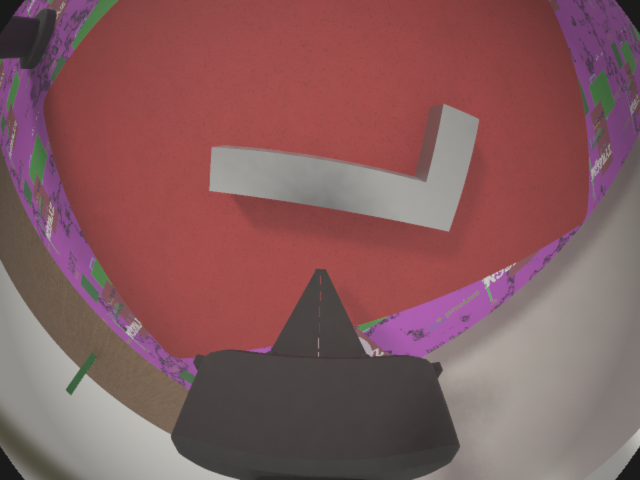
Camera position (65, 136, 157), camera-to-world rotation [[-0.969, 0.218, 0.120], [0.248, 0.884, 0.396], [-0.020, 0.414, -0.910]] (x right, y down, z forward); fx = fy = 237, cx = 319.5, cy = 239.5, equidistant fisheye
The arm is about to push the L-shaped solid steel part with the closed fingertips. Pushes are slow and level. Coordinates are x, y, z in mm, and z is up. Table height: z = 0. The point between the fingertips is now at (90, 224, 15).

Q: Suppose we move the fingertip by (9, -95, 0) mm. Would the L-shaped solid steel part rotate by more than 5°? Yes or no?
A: Yes

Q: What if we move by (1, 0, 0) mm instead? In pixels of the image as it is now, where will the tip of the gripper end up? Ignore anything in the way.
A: (320, 274)
